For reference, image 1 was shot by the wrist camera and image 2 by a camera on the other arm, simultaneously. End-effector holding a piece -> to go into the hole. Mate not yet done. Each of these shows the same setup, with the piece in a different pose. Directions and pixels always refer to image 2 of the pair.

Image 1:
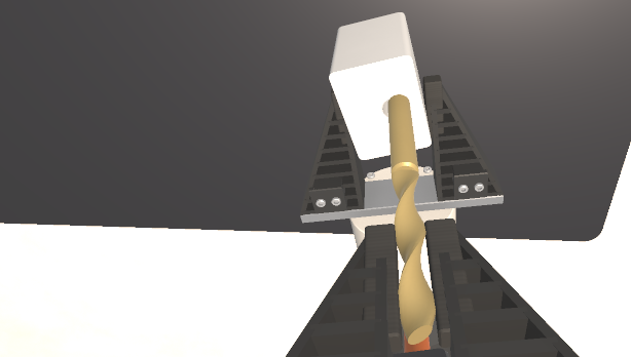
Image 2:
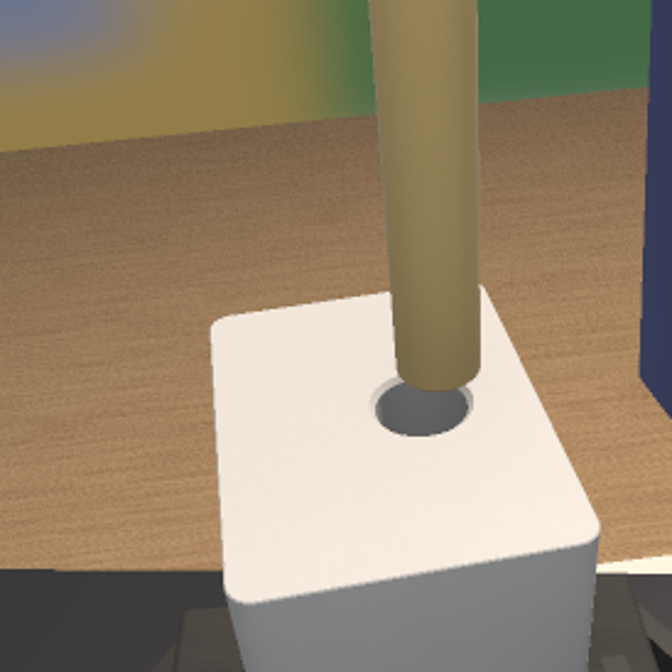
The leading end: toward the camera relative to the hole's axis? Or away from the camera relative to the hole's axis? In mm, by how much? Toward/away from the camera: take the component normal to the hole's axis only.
away, 4 mm
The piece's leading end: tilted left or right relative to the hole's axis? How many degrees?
0°
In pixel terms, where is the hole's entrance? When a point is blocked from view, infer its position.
(421, 402)

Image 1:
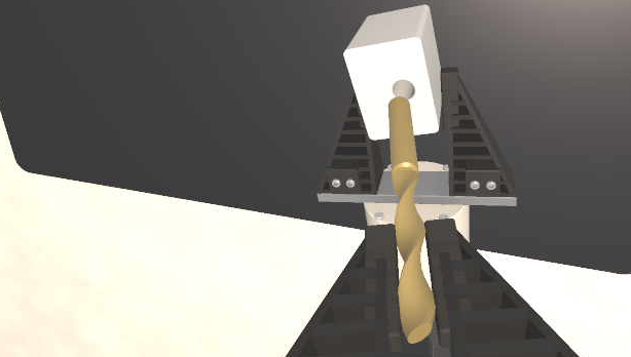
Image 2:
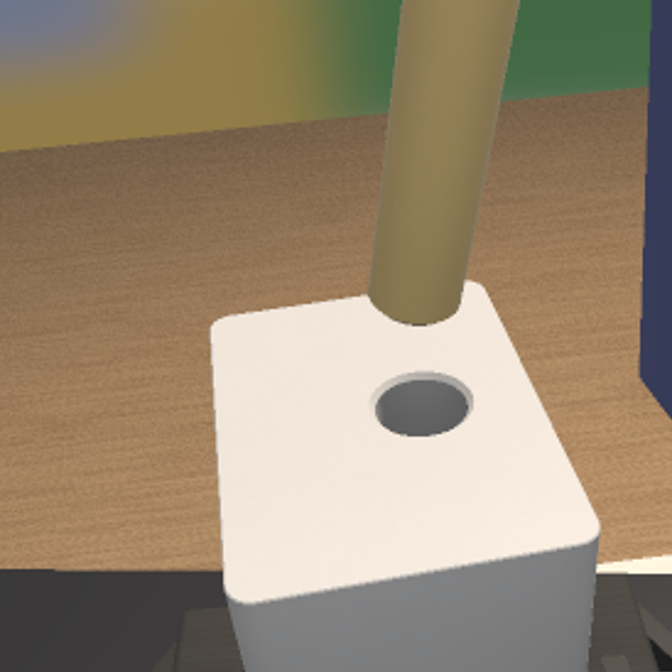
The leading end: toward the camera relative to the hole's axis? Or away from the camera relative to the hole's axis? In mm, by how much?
0 mm
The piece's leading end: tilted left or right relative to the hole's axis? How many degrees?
left, 10°
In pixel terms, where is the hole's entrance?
(421, 402)

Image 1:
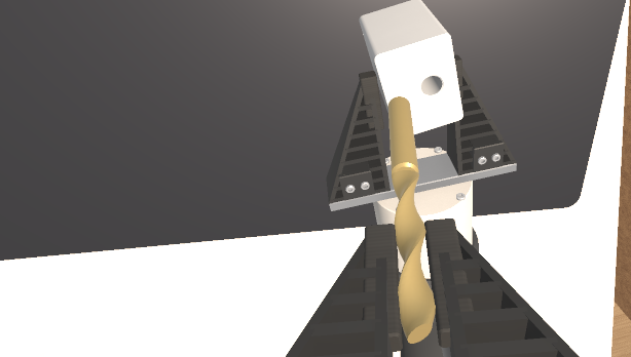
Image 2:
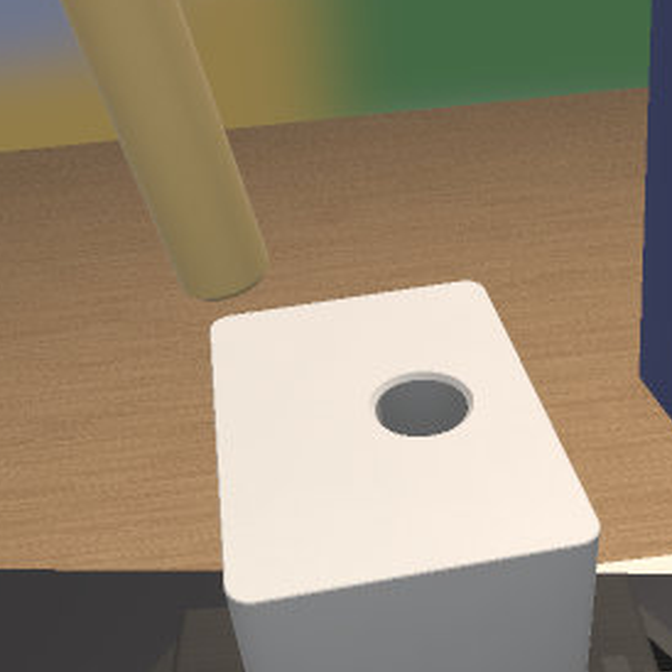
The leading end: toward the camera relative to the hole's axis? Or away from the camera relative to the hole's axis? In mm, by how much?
away, 4 mm
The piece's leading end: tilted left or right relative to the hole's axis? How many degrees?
right, 9°
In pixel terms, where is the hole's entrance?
(421, 402)

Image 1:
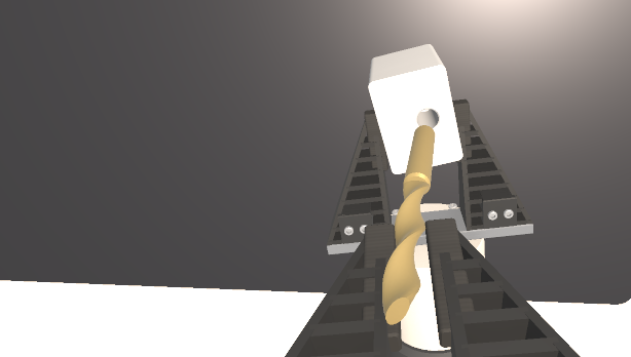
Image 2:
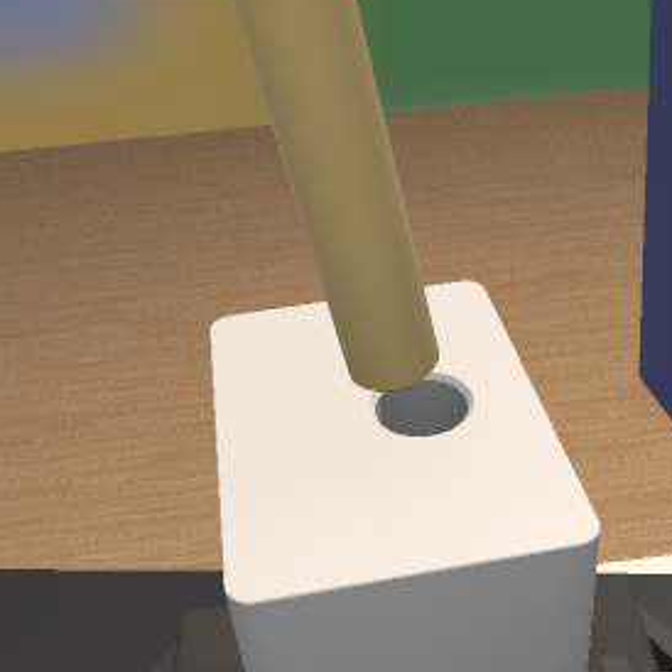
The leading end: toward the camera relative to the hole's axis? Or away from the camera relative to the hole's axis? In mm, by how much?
toward, 3 mm
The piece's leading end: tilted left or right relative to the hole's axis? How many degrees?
right, 9°
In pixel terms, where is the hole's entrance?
(421, 402)

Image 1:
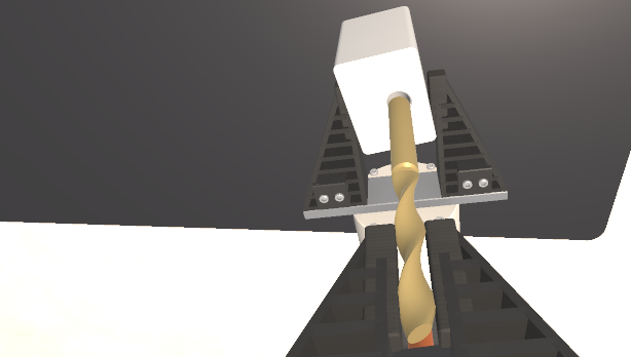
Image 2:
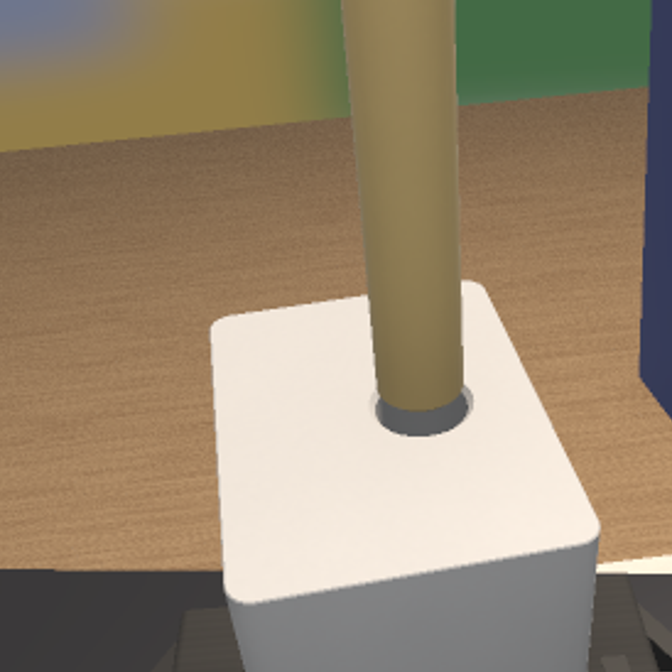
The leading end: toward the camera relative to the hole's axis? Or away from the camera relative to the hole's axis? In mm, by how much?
0 mm
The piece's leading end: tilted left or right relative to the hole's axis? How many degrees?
0°
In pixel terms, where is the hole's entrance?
(421, 402)

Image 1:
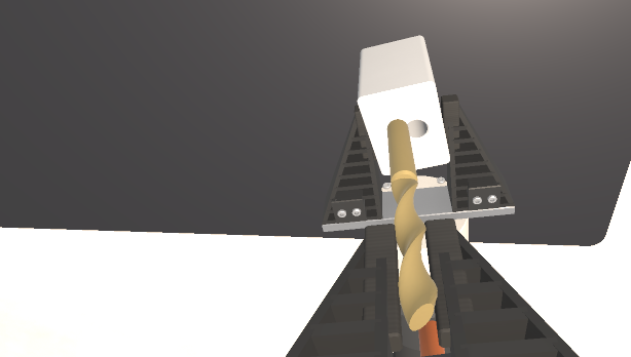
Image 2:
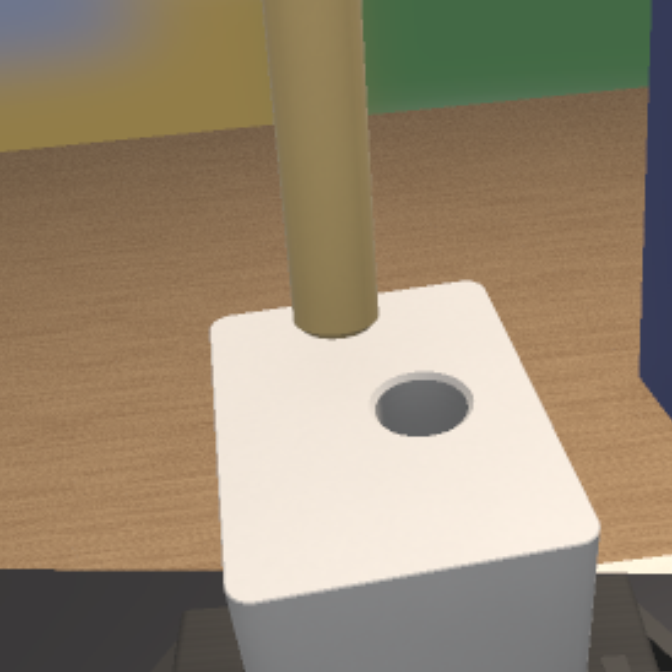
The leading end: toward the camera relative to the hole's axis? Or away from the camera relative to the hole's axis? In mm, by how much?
away, 6 mm
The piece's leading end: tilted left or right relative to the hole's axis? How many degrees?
left, 2°
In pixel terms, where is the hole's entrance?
(421, 402)
